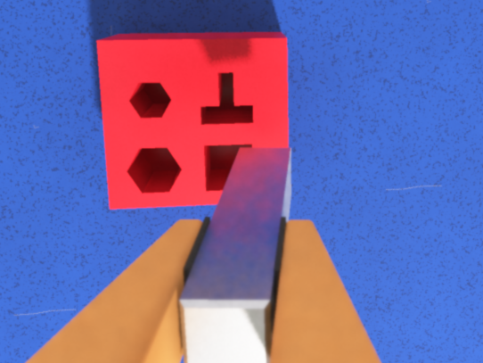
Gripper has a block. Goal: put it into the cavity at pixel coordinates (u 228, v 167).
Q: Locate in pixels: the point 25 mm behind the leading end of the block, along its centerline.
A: (257, 207)
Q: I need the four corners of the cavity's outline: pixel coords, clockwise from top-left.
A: (203, 145), (252, 144), (253, 189), (205, 191)
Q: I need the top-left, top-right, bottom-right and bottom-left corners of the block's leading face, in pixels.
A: (243, 149), (287, 149), (288, 190), (244, 190)
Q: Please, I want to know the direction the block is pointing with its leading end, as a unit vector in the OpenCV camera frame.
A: [0.01, -0.26, 0.97]
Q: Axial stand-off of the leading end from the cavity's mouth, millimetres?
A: 36 mm
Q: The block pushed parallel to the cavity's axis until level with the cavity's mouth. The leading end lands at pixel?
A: (262, 139)
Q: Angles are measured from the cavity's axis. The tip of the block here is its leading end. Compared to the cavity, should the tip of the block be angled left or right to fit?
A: Left.
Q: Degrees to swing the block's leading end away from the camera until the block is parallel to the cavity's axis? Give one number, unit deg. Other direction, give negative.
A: 4
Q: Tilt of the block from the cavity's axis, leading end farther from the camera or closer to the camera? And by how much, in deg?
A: 4 degrees closer
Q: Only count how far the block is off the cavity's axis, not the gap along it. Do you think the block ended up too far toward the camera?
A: Yes
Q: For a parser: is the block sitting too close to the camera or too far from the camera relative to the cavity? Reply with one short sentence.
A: It is too close to the camera.
